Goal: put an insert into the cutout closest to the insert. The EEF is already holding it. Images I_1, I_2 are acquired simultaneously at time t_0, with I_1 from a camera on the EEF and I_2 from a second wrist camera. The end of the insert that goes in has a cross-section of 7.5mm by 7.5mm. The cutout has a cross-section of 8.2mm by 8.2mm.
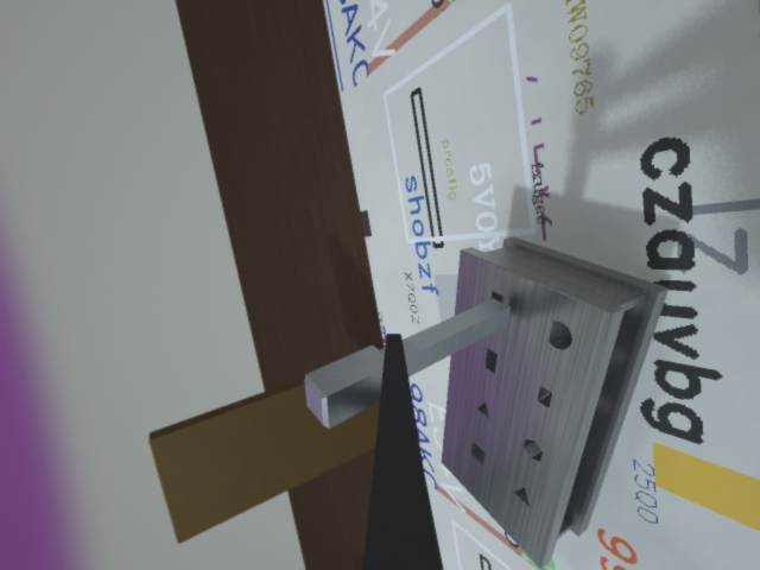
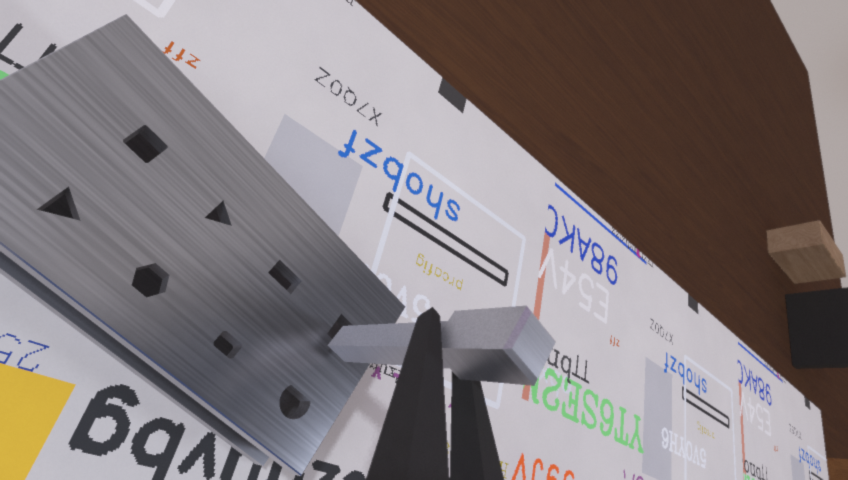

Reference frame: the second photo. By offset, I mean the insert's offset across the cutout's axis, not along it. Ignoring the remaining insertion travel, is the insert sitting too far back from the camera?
No.
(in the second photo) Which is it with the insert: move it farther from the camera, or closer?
Move it farther from the camera, 3.0 mm.
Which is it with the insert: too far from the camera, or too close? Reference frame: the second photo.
Too close to the camera, 3.0 mm.
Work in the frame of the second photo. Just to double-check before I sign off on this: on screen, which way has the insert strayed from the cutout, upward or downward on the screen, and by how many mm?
Downward, 3.6 mm
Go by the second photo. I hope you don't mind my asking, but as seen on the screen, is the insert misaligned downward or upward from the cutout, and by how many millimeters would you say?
Downward, 3.6 mm
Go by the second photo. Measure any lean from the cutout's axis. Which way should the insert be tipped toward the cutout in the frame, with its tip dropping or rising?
dropping
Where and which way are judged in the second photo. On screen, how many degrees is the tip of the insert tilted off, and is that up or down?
3°, up
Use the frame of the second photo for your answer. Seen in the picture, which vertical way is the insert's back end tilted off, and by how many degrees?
Down, 3°
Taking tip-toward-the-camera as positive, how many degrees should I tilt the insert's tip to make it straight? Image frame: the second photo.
5 degrees
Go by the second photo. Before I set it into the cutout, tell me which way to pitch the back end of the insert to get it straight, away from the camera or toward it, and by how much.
Away from the camera by 5°
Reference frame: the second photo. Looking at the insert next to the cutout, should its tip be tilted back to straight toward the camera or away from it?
Its tip should be tilted back toward the camera.
